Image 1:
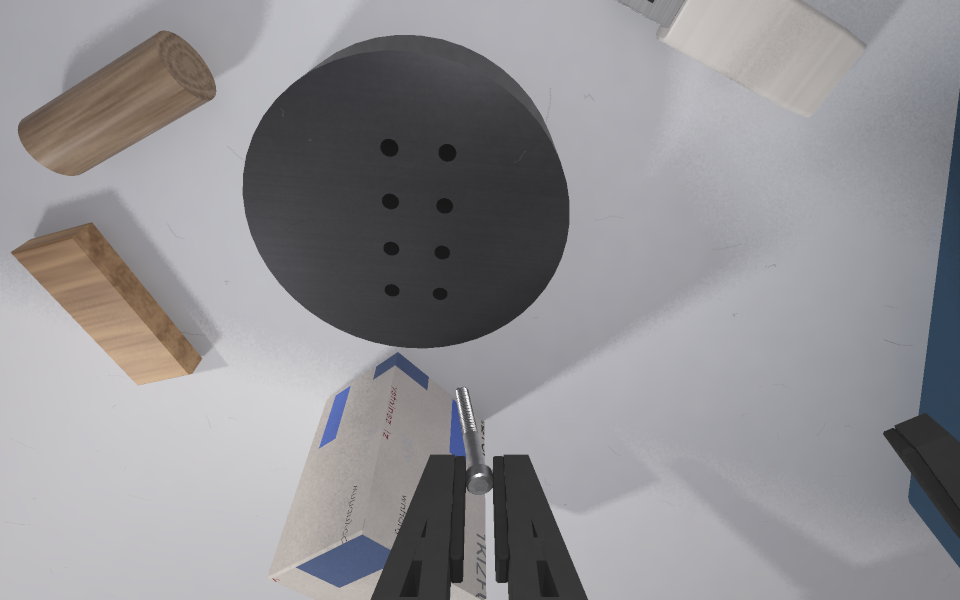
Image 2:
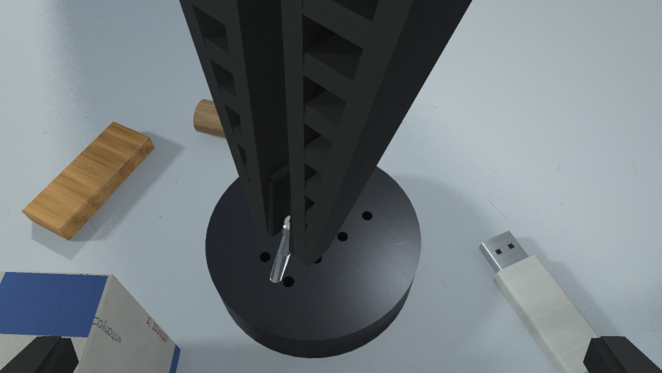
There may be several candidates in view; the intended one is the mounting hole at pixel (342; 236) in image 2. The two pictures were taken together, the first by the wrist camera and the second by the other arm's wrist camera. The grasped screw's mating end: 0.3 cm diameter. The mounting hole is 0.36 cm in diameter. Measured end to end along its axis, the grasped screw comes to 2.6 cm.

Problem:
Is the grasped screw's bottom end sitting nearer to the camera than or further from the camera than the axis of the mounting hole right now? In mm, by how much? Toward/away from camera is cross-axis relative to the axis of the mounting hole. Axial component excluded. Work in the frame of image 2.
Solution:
nearer, 23.8 mm
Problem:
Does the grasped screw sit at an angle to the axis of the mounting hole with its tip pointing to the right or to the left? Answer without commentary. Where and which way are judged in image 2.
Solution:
left
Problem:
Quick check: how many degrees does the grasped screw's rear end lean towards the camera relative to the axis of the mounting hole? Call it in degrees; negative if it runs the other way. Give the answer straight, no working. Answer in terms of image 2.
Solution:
-1
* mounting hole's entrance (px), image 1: [444, 205]
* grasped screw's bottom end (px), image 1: [461, 391]
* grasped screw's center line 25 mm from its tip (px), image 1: [479, 479]
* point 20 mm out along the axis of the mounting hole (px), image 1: [438, 253]
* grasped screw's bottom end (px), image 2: [275, 277]
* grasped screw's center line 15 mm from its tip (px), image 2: [285, 249]
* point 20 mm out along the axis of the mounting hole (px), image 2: [343, 203]
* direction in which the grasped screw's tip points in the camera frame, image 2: [-0.24, 0.59, 0.77]
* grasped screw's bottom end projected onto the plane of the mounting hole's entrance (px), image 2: [283, 312]
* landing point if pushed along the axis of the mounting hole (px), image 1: [464, 319]
